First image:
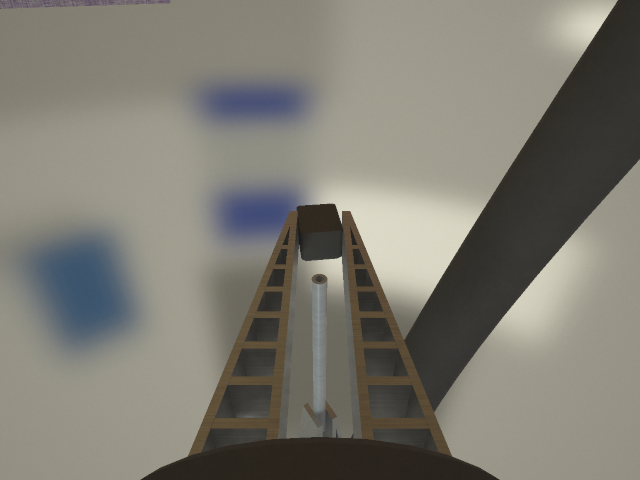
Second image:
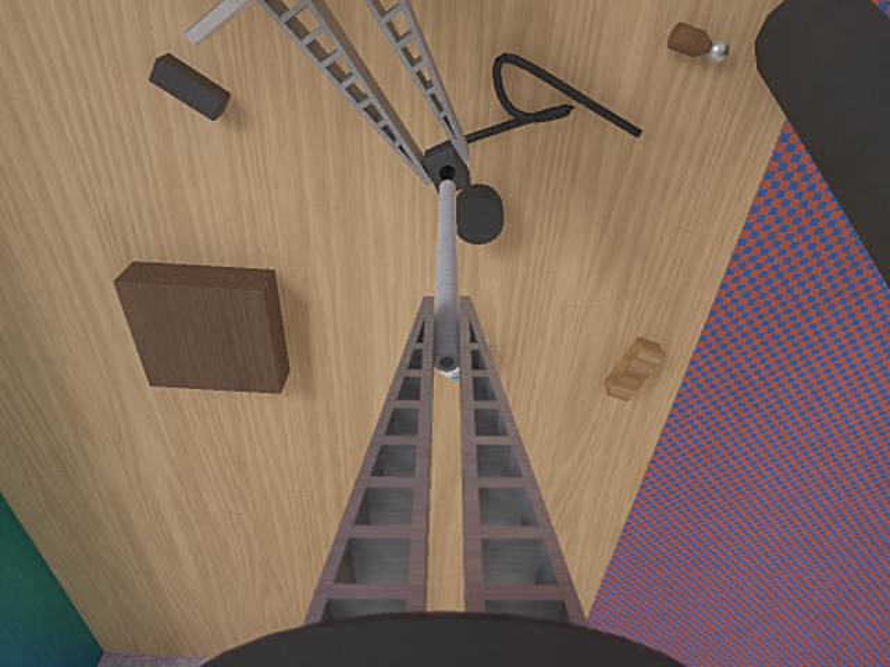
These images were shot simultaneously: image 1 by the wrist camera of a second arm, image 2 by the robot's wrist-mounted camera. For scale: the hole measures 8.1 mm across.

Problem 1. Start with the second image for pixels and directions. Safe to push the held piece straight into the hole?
Yes. It's lined up and straight, so push it straight in.
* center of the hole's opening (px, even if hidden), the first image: (319, 248)
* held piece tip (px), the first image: (319, 278)
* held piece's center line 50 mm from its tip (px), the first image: (319, 348)
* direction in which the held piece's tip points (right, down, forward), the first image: [0.00, -0.81, -0.59]
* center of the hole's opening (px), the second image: (447, 173)
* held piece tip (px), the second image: (447, 187)
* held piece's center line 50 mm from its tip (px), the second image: (447, 236)
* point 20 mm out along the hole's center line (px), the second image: (447, 189)
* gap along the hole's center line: 18 mm
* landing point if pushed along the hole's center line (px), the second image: (447, 173)
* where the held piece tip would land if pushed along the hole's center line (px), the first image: (319, 248)
